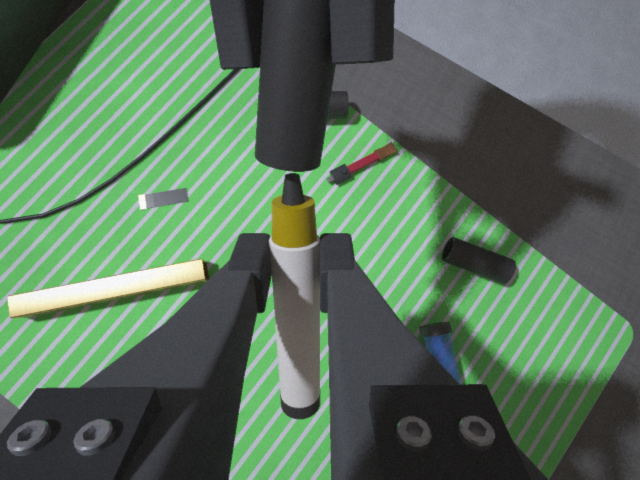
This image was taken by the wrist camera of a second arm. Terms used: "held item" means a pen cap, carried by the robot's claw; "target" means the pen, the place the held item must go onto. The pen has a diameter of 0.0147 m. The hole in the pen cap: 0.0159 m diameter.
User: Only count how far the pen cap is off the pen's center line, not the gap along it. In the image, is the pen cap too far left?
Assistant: Yes
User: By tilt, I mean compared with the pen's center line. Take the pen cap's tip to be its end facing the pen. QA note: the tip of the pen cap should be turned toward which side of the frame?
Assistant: Right
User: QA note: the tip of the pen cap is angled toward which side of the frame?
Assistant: Left
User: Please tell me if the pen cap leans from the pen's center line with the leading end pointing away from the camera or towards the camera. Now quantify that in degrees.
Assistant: away, 3 degrees
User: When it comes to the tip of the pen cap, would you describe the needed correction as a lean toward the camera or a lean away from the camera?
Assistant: Toward
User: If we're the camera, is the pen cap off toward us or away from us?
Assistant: away from us
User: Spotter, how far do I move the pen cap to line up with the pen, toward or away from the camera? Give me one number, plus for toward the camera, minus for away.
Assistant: +2 mm
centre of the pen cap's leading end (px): (287, 160)
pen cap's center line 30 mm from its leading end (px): (300, 46)
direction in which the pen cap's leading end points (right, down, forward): [-0.16, 0.84, 0.51]
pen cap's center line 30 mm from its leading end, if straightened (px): (282, 44)
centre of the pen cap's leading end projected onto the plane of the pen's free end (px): (288, 173)
